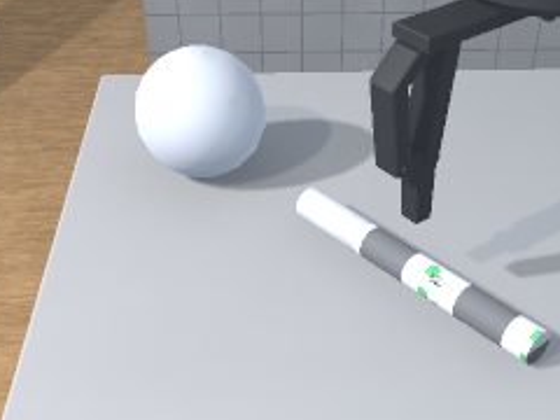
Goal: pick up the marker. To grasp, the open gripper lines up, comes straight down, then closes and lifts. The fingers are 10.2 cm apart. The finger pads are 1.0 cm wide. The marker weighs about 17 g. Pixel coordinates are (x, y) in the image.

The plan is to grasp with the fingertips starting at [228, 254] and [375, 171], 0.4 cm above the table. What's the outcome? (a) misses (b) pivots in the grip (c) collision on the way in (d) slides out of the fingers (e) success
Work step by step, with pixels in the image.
Way in: clear.
The fingers overlap it by 1.2 cm from their tips.
Width at the pads: 1.5 cm
Once gripped, the pads press on it head-on.
Weight: about 17 g
Center of mass: [411, 267], 6.8 cm horizontally from the middle of where it's gripped
The pads can hold that.
Answer: e
